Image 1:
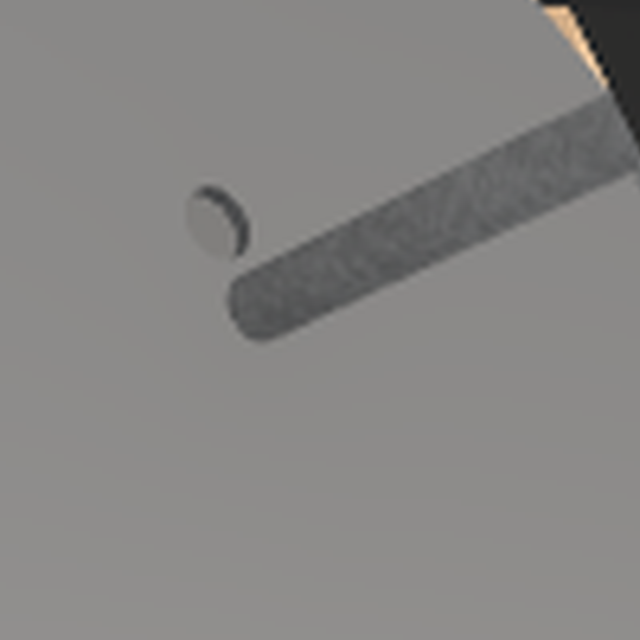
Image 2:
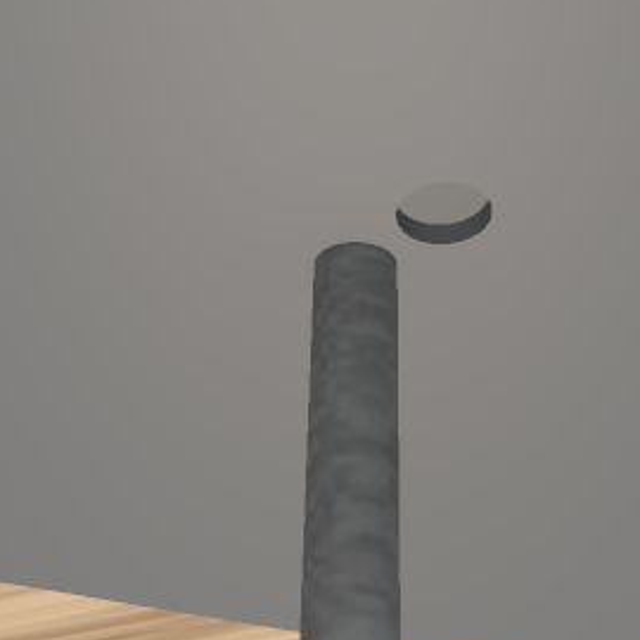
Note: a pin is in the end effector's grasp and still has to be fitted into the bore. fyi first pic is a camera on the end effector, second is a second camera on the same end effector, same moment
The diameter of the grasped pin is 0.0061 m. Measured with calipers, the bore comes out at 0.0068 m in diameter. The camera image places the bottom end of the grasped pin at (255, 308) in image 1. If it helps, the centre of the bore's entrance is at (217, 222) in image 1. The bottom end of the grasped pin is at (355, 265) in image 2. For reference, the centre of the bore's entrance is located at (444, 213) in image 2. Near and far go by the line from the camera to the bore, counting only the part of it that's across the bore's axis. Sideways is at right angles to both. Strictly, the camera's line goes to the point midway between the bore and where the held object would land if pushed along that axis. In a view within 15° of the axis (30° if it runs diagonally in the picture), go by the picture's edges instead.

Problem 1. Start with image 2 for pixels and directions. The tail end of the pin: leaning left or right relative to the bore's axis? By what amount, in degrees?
left, 2 degrees
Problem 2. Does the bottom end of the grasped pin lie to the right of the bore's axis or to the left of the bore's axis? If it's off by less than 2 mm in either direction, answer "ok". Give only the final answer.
left
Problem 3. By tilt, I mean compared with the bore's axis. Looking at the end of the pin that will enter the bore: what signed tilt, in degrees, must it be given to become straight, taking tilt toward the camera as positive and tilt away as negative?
-5°
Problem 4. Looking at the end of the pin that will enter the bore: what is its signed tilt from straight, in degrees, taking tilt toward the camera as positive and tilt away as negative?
5°
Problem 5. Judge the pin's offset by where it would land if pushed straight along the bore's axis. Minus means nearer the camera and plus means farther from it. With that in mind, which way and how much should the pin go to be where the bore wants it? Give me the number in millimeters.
-4.8 mm
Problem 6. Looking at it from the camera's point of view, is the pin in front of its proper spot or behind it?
behind
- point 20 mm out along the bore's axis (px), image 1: (366, 117)
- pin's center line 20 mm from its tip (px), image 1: (423, 226)
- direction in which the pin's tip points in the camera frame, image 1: [-0.77, 0.28, 0.57]
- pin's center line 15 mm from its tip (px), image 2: (352, 457)
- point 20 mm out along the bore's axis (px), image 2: (466, 469)
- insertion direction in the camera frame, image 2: [-0.01, -0.72, 0.70]
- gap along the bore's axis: 0.4 mm
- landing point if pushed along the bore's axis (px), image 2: (355, 260)
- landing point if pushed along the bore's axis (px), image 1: (252, 310)
